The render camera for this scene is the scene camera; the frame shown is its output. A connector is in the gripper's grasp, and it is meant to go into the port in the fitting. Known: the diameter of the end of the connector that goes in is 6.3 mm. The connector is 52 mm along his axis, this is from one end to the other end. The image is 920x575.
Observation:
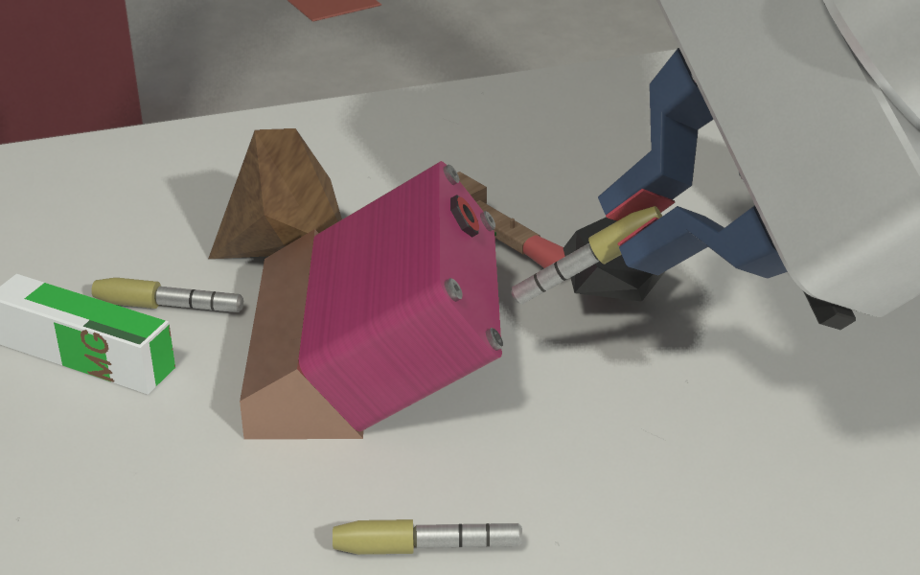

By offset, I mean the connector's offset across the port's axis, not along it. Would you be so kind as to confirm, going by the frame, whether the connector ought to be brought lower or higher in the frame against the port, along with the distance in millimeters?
Higher, 29.9 mm

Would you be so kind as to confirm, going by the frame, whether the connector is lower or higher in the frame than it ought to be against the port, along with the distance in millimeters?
Lower, 29.9 mm

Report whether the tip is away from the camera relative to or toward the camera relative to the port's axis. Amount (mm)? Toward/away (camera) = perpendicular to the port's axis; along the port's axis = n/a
Toward, 8.0 mm

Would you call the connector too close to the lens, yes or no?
Yes

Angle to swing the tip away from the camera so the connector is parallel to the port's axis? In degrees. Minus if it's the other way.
-1.7

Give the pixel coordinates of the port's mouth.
[468, 213]

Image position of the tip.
[515, 296]

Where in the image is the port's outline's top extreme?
[463, 204]

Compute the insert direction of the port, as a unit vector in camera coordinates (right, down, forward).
[-0.83, 0.46, 0.31]

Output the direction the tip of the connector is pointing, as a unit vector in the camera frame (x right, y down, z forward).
[-0.82, 0.47, 0.34]

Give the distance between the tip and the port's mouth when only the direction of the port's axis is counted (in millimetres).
2.4 mm

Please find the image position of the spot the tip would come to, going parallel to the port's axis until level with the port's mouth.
[508, 300]

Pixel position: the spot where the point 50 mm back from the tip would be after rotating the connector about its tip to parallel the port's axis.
[655, 220]
